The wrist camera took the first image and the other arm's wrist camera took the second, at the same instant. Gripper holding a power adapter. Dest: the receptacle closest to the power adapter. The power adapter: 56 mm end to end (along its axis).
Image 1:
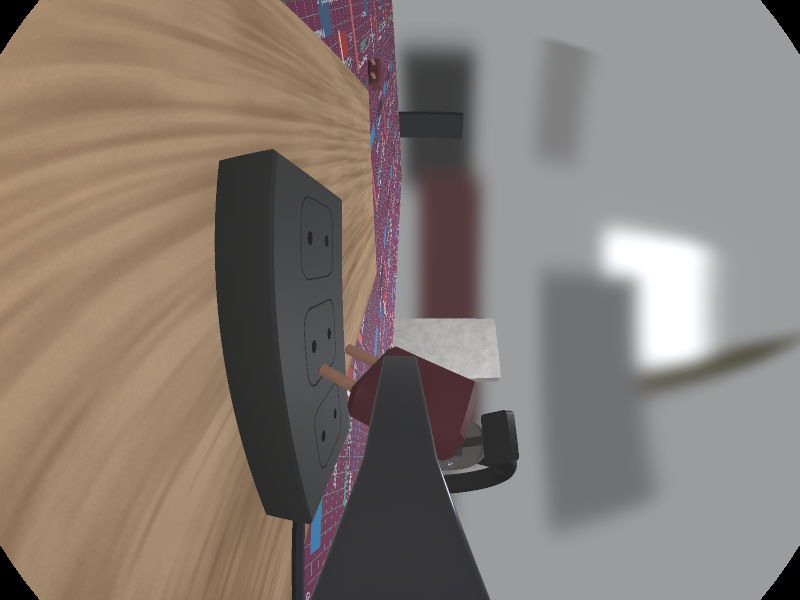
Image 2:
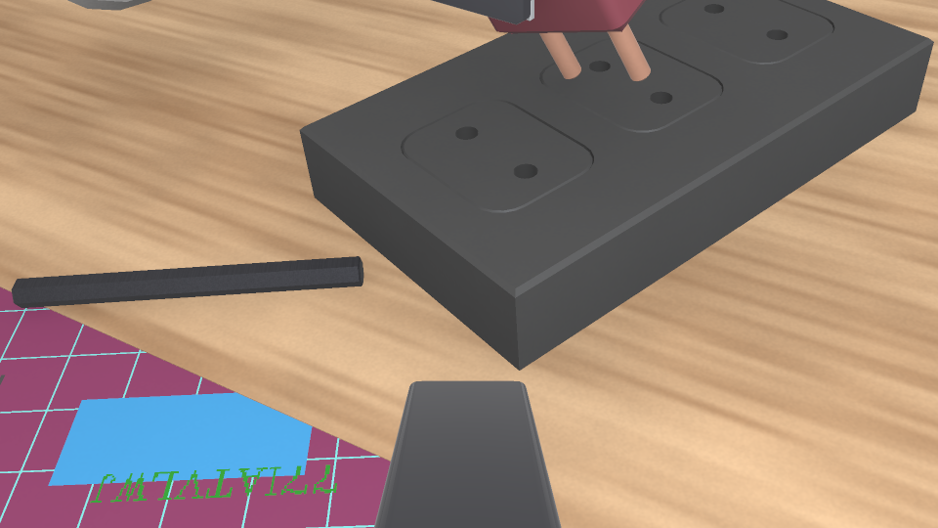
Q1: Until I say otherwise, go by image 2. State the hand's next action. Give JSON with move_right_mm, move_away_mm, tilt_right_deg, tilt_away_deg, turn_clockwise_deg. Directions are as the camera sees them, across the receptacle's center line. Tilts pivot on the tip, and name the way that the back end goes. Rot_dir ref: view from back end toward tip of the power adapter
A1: {"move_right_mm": 5.0, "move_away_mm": 5.3, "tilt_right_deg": 24, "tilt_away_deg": 5, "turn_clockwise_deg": 12}
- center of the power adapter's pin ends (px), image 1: [334, 357]
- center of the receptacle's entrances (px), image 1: [322, 339]
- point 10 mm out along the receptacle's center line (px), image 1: [346, 340]
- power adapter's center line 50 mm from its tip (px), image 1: [451, 414]
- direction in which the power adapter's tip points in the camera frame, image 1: [-0.89, -0.38, 0.24]
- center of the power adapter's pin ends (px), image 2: [606, 75]
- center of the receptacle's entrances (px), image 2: [629, 81]
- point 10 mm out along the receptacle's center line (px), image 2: [631, 41]
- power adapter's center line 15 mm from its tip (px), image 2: [577, 20]
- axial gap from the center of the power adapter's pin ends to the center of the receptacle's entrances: 5 mm
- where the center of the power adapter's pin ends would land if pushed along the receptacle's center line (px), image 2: [606, 94]
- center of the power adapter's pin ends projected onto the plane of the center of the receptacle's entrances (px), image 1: [323, 357]
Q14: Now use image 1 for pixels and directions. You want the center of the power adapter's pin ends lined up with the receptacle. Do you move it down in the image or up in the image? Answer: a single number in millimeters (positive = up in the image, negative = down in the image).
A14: 7
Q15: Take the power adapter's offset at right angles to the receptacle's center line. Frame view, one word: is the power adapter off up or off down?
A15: down
